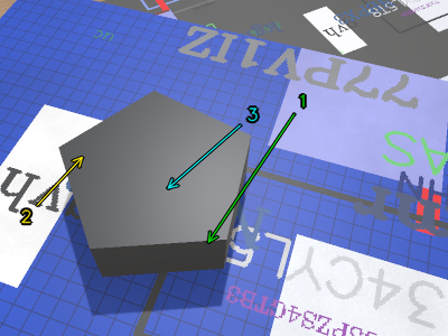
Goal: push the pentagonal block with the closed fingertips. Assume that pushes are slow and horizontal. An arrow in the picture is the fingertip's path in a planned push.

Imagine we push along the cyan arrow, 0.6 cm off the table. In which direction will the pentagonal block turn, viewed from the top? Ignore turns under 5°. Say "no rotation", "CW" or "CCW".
no rotation
